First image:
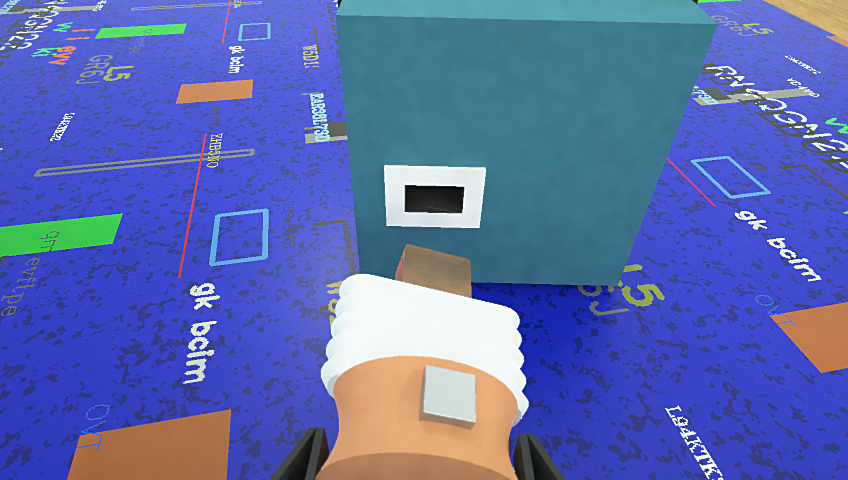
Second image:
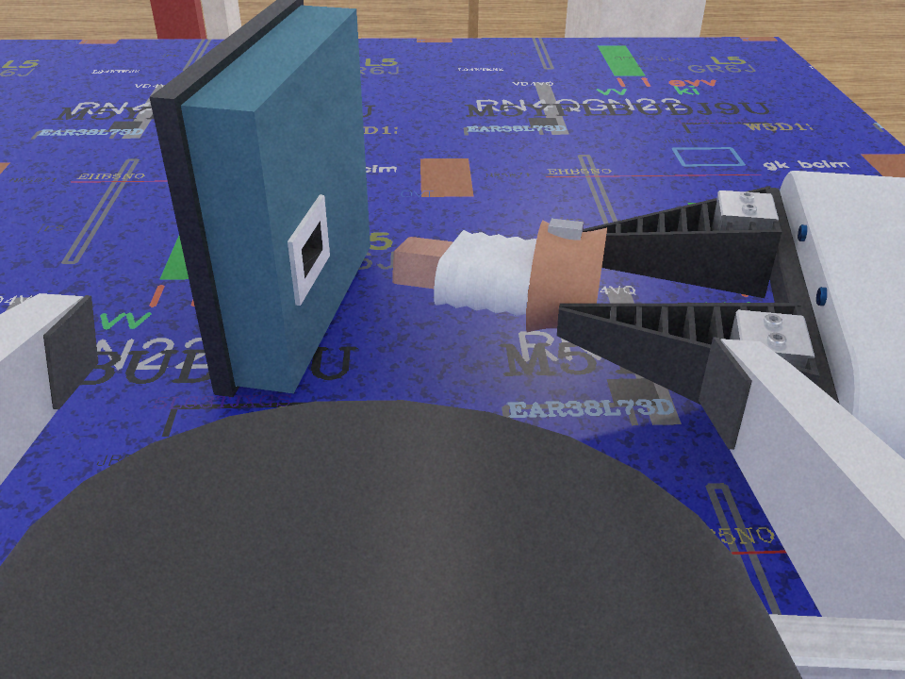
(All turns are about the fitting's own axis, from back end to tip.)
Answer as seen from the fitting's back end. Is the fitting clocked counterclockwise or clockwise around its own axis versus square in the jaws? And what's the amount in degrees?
clockwise, 15°
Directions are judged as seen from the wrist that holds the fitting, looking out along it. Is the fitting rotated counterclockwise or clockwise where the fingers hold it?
clockwise
